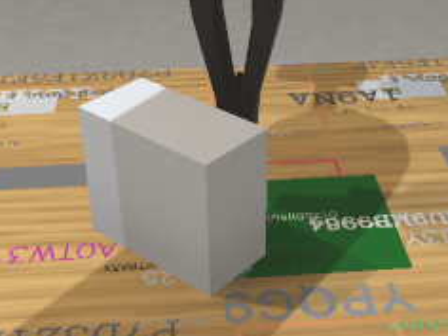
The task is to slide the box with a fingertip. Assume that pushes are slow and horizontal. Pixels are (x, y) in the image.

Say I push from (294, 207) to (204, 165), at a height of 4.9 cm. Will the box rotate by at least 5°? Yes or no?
No
